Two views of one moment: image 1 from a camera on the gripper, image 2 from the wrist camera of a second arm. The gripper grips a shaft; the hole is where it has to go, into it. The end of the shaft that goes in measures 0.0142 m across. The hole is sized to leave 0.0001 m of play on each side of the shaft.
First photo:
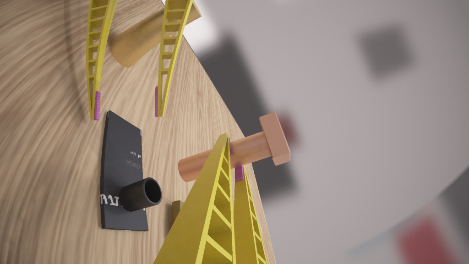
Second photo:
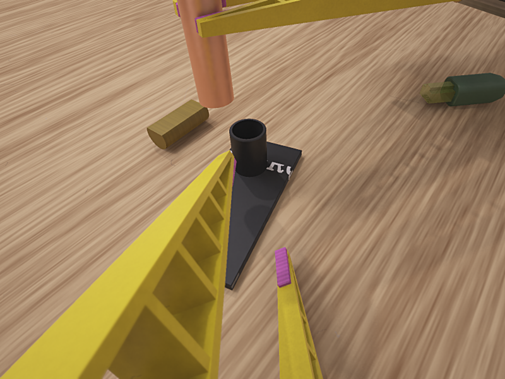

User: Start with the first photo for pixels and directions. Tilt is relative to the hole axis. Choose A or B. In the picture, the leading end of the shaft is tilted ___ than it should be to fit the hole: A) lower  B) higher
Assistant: B

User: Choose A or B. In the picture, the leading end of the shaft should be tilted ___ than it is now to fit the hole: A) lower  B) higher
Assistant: A

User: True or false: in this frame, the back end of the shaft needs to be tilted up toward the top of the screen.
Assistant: True

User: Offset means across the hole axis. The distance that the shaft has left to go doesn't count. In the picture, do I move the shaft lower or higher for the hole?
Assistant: Move it lower in the picture.

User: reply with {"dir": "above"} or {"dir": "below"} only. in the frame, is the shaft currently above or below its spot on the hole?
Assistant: {"dir": "above"}

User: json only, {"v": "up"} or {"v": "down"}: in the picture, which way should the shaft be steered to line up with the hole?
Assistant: {"v": "down"}

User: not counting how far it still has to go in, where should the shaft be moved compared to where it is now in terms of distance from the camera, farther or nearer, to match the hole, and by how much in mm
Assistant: nearer, 11.2 mm
